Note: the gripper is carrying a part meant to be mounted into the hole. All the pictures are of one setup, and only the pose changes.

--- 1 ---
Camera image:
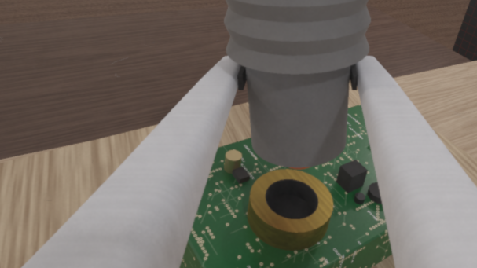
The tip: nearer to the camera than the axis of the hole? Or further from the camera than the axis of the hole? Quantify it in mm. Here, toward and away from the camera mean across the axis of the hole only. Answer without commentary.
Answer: further, 3 mm

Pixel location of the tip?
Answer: [299, 158]

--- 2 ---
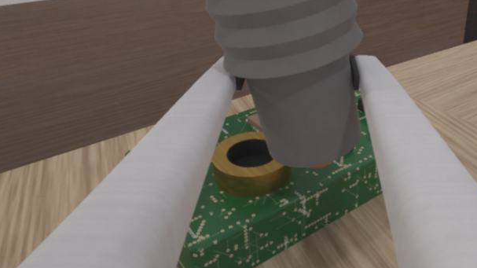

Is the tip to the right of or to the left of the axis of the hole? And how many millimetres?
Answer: right, 20 mm

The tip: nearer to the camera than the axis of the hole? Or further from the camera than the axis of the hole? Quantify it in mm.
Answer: nearer, 11 mm

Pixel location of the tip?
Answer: [319, 156]

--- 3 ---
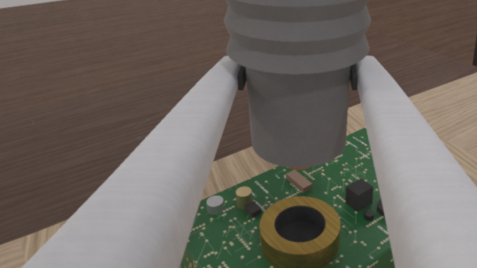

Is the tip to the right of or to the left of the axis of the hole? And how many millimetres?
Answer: 0 mm

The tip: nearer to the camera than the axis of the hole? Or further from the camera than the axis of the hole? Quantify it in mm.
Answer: 0 mm

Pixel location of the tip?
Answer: [299, 158]

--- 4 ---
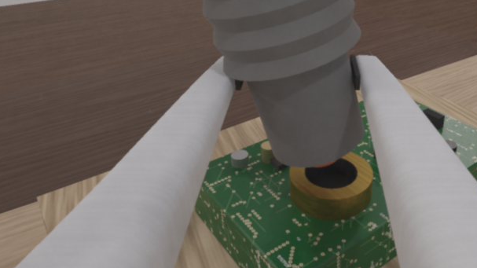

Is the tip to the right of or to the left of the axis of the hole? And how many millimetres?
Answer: left, 2 mm

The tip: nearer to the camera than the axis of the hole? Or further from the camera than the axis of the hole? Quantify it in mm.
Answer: nearer, 2 mm

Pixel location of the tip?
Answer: [323, 155]

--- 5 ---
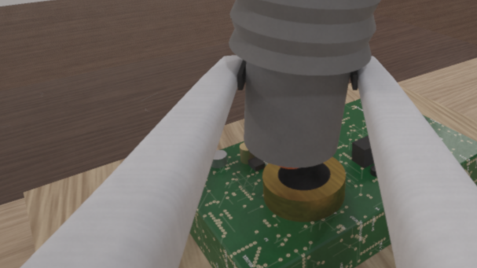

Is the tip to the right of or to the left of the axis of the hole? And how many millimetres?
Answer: left, 4 mm

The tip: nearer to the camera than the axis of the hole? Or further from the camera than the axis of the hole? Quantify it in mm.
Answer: nearer, 2 mm

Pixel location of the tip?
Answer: [289, 157]

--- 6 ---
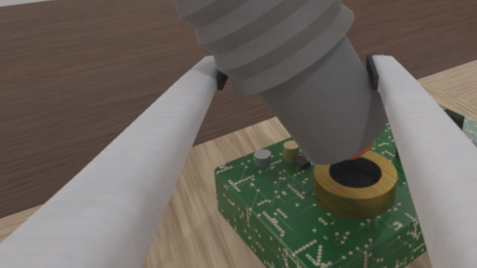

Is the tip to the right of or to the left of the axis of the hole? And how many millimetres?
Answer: 0 mm

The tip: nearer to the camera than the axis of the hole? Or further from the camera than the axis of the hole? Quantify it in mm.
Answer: nearer, 3 mm

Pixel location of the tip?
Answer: [357, 146]

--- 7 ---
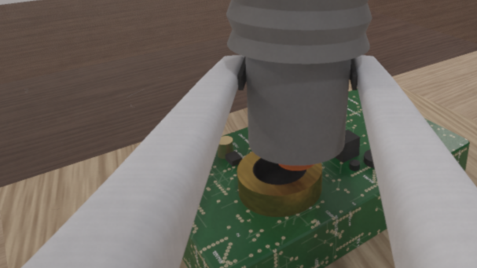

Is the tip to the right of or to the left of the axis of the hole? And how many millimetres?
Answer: right, 5 mm

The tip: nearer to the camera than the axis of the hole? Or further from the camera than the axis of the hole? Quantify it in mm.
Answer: nearer, 3 mm

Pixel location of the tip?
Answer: [296, 160]

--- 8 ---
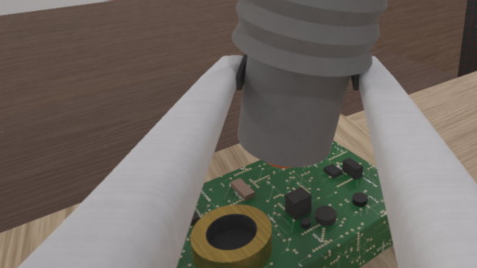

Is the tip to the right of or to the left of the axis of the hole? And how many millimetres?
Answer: right, 16 mm

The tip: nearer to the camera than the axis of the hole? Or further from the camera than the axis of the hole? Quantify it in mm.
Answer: nearer, 3 mm

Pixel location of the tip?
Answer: [281, 157]
